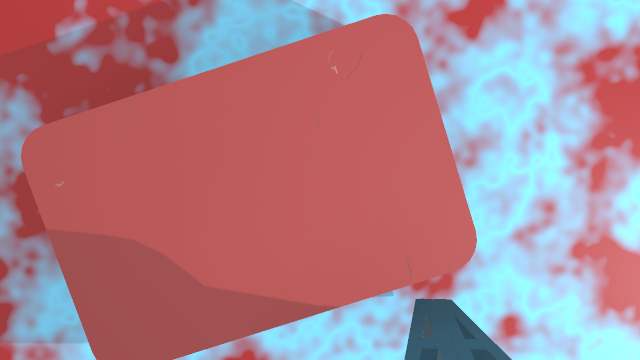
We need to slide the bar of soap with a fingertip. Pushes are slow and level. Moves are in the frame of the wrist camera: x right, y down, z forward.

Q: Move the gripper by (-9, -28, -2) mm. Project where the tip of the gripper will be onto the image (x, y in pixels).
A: (401, 204)

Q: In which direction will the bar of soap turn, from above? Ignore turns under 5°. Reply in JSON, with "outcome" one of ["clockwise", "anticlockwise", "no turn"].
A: {"outcome": "anticlockwise"}
